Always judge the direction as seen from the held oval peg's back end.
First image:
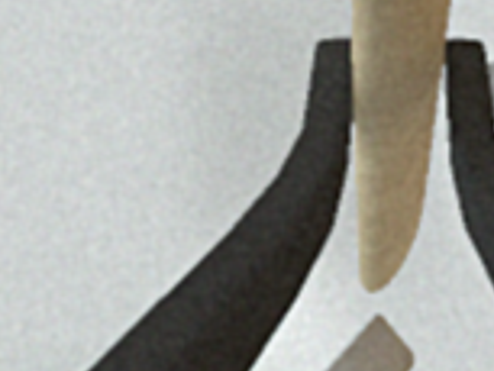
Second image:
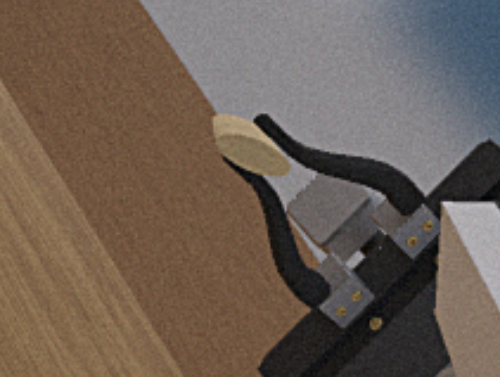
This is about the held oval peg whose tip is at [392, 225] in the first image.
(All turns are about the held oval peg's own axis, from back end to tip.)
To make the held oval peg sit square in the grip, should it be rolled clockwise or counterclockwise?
counterclockwise
